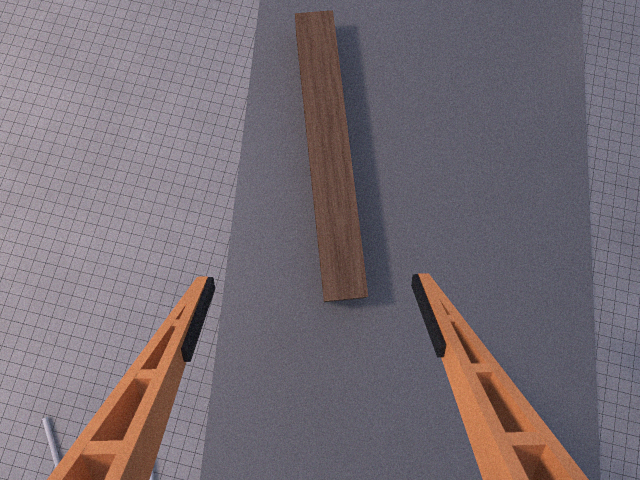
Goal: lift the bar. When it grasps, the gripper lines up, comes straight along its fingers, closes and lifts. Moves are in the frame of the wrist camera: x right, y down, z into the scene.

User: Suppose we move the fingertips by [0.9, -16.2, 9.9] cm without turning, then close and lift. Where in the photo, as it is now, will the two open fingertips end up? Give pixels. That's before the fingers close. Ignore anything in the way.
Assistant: [269, 3] and [390, 3]

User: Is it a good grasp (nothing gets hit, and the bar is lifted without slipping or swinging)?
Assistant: No
